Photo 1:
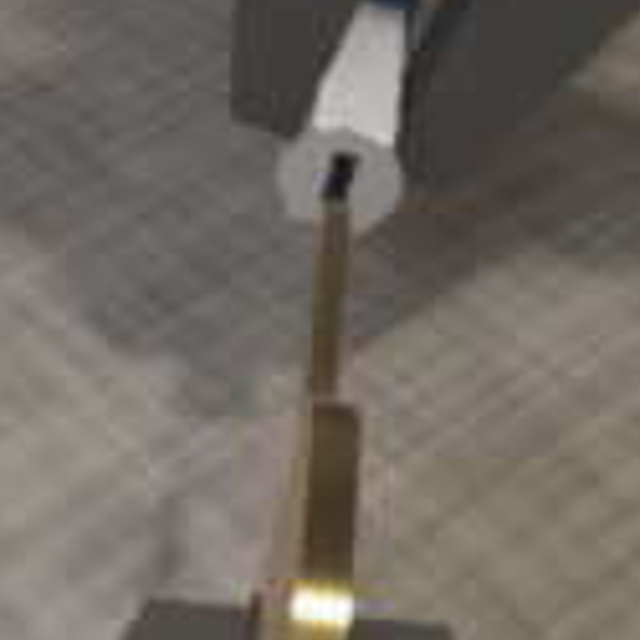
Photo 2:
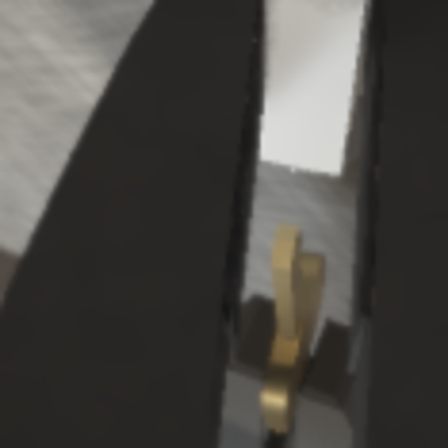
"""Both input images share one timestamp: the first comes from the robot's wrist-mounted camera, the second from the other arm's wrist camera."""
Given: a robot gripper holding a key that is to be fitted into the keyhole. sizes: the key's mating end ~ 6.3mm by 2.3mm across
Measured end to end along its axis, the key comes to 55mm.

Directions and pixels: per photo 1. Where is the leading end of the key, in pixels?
(333, 211)
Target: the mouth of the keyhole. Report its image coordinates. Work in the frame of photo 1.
(339, 180)
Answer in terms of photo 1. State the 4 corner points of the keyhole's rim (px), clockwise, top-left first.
(334, 149), (360, 156), (343, 209), (318, 203)
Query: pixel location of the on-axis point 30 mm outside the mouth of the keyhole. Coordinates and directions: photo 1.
(314, 364)
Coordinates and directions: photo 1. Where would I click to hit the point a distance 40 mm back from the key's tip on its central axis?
(300, 566)
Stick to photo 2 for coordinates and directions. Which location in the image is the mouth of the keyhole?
(311, 119)
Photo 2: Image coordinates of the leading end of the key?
(286, 232)
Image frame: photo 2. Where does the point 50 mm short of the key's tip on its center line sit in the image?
(296, 356)
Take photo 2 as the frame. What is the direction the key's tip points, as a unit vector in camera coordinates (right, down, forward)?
[0.02, -0.55, -0.84]
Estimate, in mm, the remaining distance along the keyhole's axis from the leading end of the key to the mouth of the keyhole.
14.6 mm
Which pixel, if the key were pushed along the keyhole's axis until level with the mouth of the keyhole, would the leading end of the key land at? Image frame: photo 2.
(291, 163)
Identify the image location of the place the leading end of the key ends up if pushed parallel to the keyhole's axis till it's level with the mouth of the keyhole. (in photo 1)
(344, 132)
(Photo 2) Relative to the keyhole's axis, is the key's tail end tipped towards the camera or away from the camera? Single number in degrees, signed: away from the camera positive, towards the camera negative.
6
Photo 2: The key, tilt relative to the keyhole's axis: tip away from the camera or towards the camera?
Towards
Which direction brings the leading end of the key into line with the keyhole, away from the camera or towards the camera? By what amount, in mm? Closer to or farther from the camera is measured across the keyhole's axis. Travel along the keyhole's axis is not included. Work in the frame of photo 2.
Away, 5.3 mm
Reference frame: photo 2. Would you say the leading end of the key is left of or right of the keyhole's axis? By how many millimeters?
Left, 1.6 mm
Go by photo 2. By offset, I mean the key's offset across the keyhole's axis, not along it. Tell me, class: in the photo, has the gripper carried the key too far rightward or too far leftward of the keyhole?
It has carried it too far leftward.
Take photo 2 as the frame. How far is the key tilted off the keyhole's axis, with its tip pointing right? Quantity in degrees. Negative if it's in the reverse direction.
-3
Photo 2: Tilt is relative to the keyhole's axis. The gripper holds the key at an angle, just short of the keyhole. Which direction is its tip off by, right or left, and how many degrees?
Left, 3 degrees
